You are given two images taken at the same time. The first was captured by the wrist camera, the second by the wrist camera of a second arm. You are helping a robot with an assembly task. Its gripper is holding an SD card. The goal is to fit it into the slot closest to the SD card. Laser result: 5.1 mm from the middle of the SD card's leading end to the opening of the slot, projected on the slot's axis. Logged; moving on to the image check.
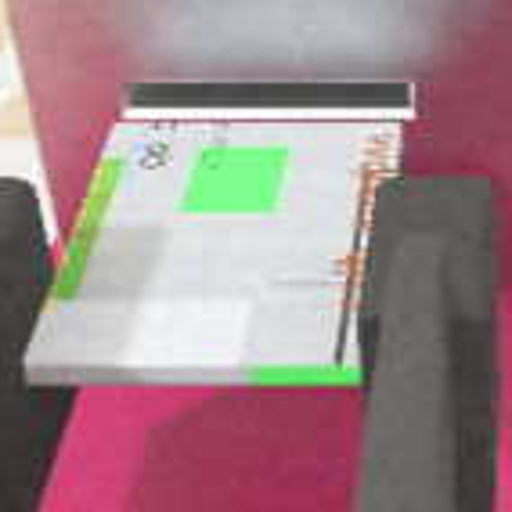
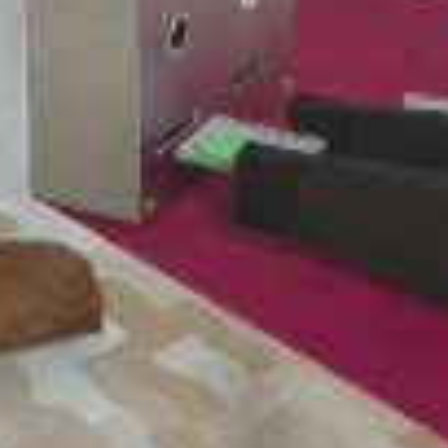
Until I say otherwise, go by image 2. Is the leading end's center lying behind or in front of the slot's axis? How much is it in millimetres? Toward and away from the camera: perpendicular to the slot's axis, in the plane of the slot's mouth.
Behind, 0.1 mm
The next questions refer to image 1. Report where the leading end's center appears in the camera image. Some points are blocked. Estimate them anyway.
[259, 132]
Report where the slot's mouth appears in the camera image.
[267, 99]
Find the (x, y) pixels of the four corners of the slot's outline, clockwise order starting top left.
[121, 84], [408, 84], [410, 113], [127, 113]
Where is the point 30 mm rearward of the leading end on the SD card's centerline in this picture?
[202, 357]
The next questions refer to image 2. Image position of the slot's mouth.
[179, 130]
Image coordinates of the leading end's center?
[195, 135]
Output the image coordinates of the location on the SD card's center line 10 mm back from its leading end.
[229, 143]
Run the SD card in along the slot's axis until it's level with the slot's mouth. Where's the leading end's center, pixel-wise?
[179, 131]
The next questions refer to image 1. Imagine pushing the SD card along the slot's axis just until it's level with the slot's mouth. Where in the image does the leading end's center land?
[267, 101]
